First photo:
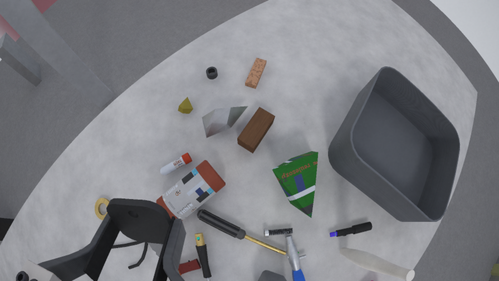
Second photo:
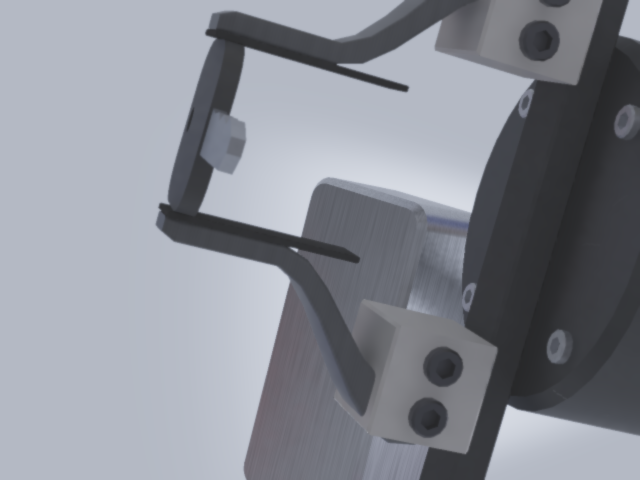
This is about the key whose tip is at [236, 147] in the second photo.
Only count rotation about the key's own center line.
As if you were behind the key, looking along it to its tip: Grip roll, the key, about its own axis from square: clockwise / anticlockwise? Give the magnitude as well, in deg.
Anticlockwise, 1.3°
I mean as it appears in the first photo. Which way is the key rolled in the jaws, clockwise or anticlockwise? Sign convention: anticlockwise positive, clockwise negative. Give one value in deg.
1.3
